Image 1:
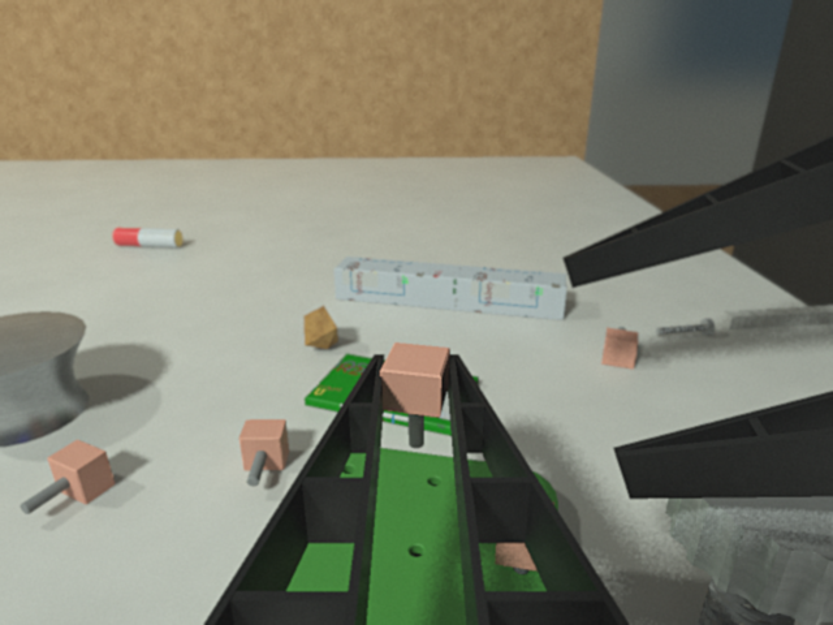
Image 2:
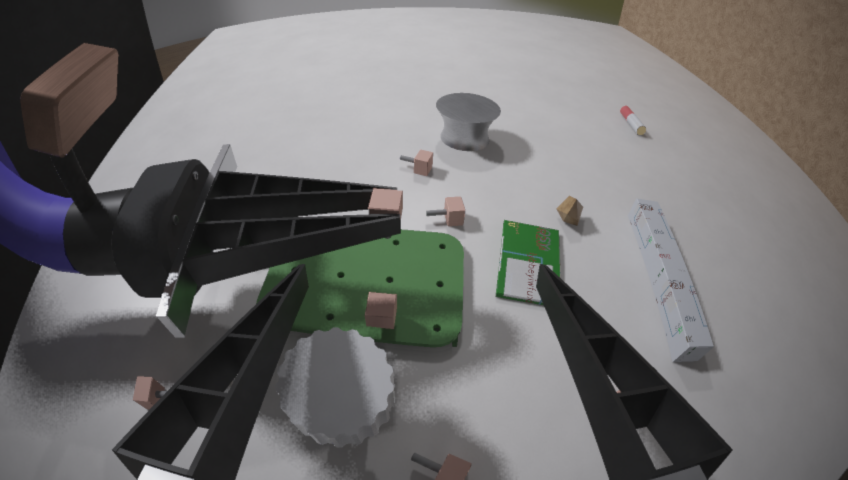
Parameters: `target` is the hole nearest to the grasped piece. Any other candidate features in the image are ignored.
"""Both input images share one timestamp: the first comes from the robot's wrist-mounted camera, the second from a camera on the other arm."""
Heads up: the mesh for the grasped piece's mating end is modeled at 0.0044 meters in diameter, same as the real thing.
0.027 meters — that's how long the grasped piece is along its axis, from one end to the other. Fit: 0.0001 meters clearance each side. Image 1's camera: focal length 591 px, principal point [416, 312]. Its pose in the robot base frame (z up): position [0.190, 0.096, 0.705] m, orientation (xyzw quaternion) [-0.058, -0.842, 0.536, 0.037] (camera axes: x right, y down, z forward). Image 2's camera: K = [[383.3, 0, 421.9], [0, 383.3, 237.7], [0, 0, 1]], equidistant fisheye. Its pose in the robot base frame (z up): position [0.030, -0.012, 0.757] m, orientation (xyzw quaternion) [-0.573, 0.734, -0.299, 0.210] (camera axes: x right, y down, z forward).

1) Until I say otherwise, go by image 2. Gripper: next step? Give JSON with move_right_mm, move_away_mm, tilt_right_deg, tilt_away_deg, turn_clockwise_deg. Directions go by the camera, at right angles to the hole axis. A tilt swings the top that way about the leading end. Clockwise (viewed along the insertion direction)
{"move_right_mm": 0.0, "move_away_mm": 0.0, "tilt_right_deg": 0, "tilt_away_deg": 0, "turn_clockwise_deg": 0}

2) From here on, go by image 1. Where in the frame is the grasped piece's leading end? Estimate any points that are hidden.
[416, 444]

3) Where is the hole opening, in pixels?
[416, 550]

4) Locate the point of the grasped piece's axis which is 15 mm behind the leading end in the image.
[416, 398]

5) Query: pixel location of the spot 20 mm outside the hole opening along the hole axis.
[416, 499]

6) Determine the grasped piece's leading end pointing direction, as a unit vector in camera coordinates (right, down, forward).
[0.00, 0.91, 0.42]

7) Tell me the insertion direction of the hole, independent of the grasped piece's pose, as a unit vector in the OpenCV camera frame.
[0.00, 0.91, 0.42]

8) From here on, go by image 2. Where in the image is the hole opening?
[389, 279]

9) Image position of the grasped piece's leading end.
[387, 236]

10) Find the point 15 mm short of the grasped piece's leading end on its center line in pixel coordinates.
[386, 216]

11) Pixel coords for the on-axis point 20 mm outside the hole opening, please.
[388, 259]

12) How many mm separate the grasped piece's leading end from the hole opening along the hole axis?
39.6 mm

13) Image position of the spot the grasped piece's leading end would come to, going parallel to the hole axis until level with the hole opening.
[389, 279]

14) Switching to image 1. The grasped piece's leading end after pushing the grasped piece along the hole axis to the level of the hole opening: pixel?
[416, 550]
